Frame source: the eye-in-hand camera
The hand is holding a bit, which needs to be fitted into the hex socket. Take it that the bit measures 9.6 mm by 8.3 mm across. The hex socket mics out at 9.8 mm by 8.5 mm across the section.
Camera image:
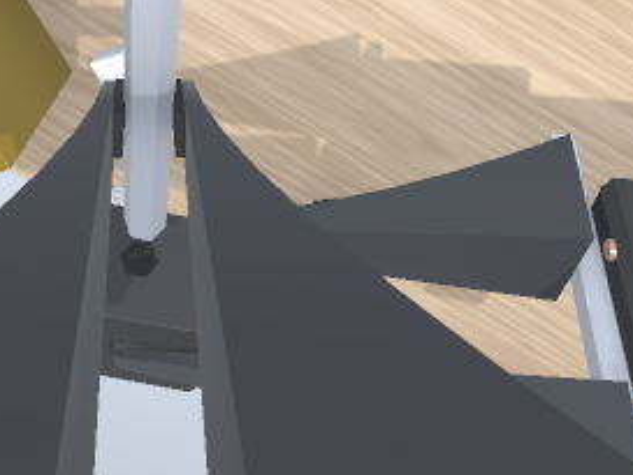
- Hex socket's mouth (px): (139, 258)
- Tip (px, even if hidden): (144, 223)
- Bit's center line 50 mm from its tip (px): (149, 88)
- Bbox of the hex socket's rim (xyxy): [120, 241, 158, 276]
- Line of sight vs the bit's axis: 28 deg
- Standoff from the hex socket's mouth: 0.0217 m
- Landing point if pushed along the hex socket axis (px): (145, 264)
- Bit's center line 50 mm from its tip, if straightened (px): (143, 96)
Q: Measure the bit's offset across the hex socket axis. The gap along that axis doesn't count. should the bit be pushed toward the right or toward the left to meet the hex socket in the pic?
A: toward the left
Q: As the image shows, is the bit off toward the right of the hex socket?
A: Yes
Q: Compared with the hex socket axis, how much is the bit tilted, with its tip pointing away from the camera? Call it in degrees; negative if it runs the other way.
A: -2
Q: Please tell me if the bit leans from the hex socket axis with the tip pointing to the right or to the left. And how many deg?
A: Left, 1 deg
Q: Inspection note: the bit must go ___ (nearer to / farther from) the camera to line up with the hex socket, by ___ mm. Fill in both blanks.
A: Farther from, 1.5 mm
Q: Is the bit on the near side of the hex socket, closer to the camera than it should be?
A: Yes
